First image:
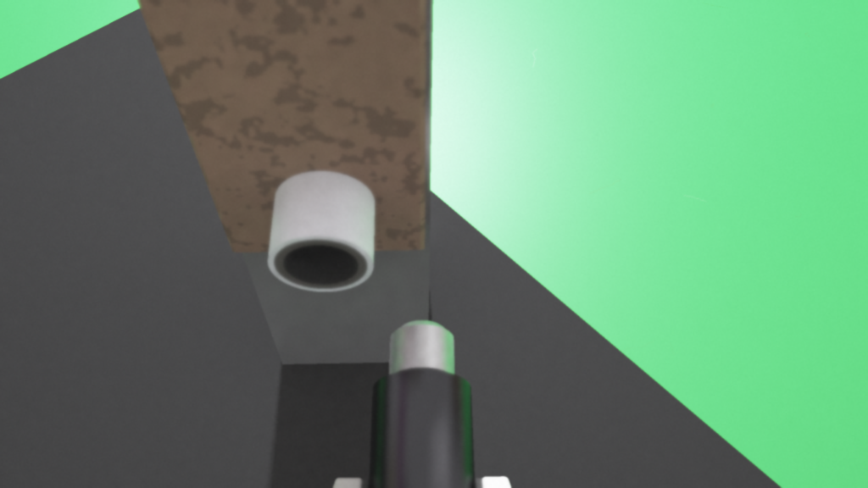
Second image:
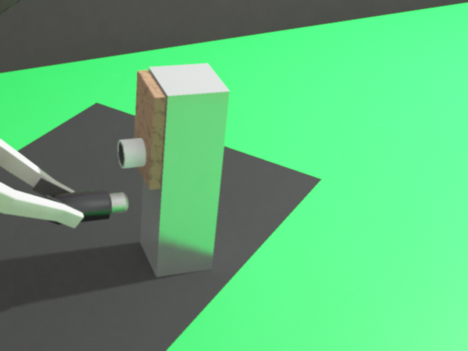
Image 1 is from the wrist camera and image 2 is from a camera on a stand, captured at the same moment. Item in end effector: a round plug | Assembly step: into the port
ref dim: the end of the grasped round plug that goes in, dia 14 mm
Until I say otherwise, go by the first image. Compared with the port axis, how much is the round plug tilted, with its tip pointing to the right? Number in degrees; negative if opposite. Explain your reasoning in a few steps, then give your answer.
Tip at [421, 330]
30 mm back along its center line: [422, 465]
If it were straight, that would be at [424, 465]
The difference has a component of 2.5 px to the left
At about 5.0 px/mm, that's 2.5 / 5.0 = 0.5 mm
Its tail end leans asin(0.5 / 30) = 1° that way, so its tip points to the right
Final answer: 1

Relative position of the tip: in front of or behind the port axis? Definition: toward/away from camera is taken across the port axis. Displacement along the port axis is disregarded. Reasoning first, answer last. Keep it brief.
The first image: tip at [421, 330], port at [321, 265]
The second image: tip at [126, 201], port at [121, 154]
Let g be the gap along the axis, d the offset away from the first image's camera, and s the offset to the right in the first image
s ≈ 20.9 mm
In the first image it looks 13.1 mm out along the axis: 0.85 g + 0.53 d - 0.04 s = 13.1
In the second image it looks 33.4 mm across the axis (down is positive): 0.82 d + 0.57 s = 33.4
Solving: g = 0.1 mm, d = 26.2 mm
Final answer: Behind
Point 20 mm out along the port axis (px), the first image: [314, 361]
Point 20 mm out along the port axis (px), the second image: [92, 156]
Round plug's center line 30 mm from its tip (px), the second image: [83, 206]
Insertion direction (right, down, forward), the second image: [0.93, -0.10, 0.35]
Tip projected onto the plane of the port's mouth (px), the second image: [127, 201]
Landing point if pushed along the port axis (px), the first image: [421, 329]
